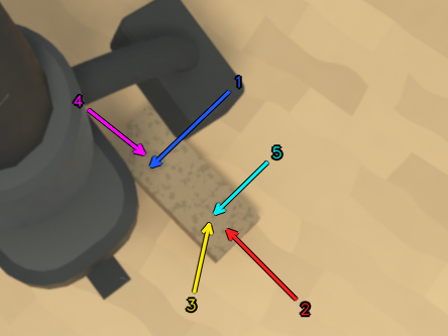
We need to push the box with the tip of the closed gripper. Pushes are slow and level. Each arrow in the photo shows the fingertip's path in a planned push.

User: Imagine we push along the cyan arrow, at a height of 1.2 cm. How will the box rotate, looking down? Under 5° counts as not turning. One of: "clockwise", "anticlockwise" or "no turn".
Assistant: clockwise
